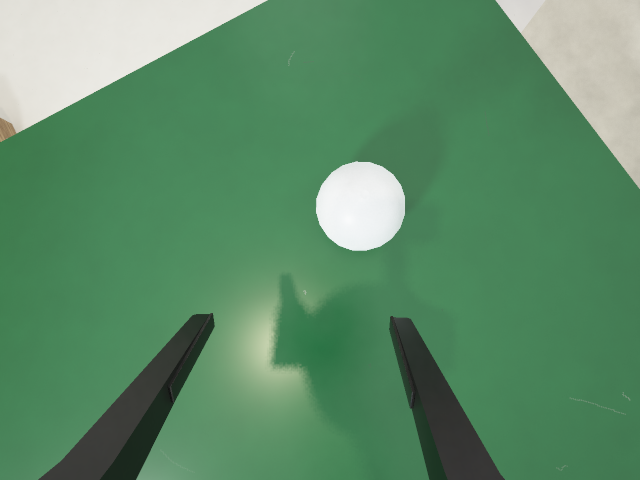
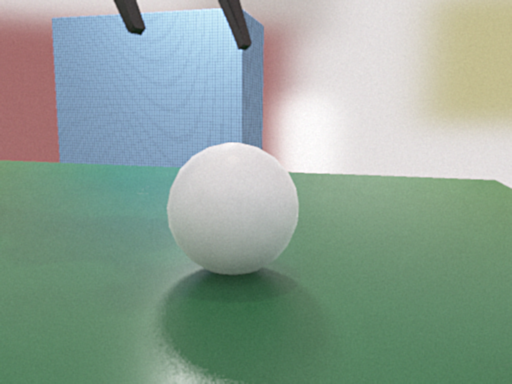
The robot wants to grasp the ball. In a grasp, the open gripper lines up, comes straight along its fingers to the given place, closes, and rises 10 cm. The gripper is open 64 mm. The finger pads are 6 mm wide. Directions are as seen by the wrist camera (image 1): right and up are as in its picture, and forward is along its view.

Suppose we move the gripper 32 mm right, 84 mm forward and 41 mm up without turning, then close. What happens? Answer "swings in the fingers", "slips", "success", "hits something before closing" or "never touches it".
success

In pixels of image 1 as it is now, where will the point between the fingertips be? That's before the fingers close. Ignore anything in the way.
(360, 220)

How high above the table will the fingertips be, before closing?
27 mm

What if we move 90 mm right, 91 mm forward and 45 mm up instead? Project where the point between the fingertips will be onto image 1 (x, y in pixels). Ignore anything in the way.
(450, 215)

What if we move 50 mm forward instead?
(306, 297)

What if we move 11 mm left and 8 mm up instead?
(270, 299)

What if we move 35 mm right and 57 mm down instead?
(396, 477)
